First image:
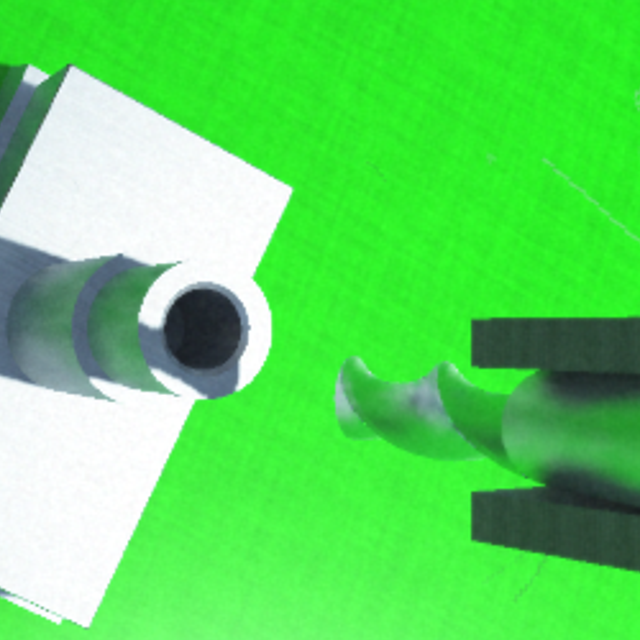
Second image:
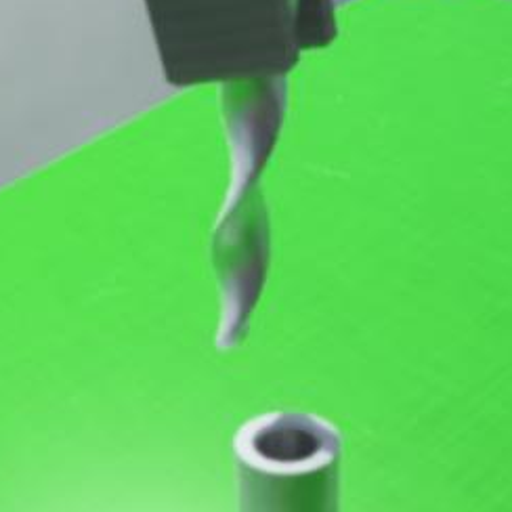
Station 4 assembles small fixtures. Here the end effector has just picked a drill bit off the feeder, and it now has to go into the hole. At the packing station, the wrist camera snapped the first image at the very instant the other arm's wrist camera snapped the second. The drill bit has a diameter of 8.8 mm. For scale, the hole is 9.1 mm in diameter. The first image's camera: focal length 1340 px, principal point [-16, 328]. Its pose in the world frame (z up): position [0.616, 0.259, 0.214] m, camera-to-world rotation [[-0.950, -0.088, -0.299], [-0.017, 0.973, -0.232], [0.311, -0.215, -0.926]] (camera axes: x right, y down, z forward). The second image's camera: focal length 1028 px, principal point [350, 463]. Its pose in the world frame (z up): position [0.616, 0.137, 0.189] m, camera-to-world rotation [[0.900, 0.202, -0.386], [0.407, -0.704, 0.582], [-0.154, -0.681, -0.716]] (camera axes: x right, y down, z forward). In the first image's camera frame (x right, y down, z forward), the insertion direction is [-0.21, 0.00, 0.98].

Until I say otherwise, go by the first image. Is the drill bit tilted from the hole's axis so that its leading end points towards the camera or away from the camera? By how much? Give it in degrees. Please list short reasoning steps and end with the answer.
If it were straight, the drill bit would be seen about 28° from end-on
It's seen about 21° from end-on
Its rear end leans 28 - 21 = 7° towards the camera, so its leading end points away from the camera
Answer: 7° away

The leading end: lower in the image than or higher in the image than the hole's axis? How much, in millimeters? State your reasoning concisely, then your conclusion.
Leading end at [353, 397], hole at [205, 329]
Gap along the axis ≈ 11.6 mm
Pushed straight in, it lands at [303, 392]
Its miss has a component of 56.1 px down in the image
Scale that way ≈ 8.95 px/mm
Offset = 56.1 / 8.95 = 6.3 mm
Answer: 6.3 mm lower

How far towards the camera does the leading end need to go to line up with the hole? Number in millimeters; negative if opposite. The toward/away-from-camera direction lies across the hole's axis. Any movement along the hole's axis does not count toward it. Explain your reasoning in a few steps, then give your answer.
The first image: leading end at [353, 397], hole at [205, 329]
The second image: leading end at [233, 334], hole at [287, 441]
Let g be the gap along the axis, d the offset away from the first image's camera, and s the offset downward in the first image
s ≈ 6.3 mm
In the first image it looks 15.2 mm out along the axis: 0.37 g + 0.93 d - 0.05 s = 15.2
In the second image it looks 16.0 mm out along the axis: 0.81 g + 0.27 d + 0.51 s = 16.0
Solving: g = 11.8 mm, d = 12.0 mm
Answer: 12.0

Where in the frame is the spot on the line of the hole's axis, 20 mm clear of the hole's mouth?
[283, 330]

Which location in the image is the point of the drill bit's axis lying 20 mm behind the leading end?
[433, 409]

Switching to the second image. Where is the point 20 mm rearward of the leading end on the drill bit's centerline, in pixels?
[243, 211]

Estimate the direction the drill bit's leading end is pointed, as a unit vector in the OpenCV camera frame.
[-0.14, 0.76, 0.63]

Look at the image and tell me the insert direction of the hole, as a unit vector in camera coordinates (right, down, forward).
[-0.03, 0.80, 0.60]

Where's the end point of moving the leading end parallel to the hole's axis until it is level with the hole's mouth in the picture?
[236, 400]
